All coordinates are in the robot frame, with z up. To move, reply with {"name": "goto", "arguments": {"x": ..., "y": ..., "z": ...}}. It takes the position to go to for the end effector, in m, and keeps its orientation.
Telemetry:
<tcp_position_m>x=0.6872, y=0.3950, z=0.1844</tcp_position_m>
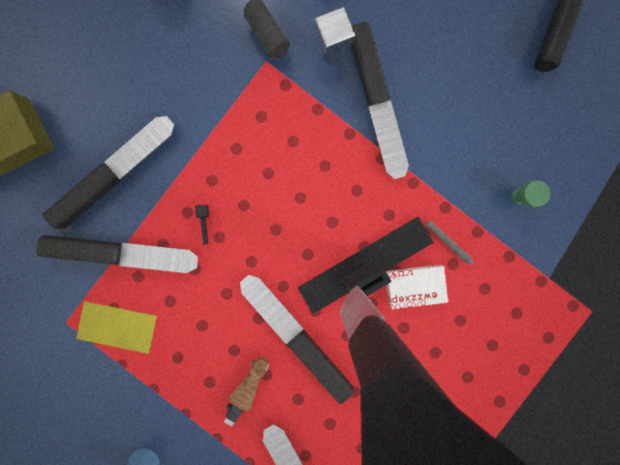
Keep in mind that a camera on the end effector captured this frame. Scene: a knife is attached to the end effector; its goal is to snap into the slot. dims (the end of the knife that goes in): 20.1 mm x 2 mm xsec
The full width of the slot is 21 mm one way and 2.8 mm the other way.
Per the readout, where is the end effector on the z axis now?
0.1844
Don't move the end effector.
{"name": "goto", "arguments": {"x": 0.6872, "y": 0.3950, "z": 0.1844}}
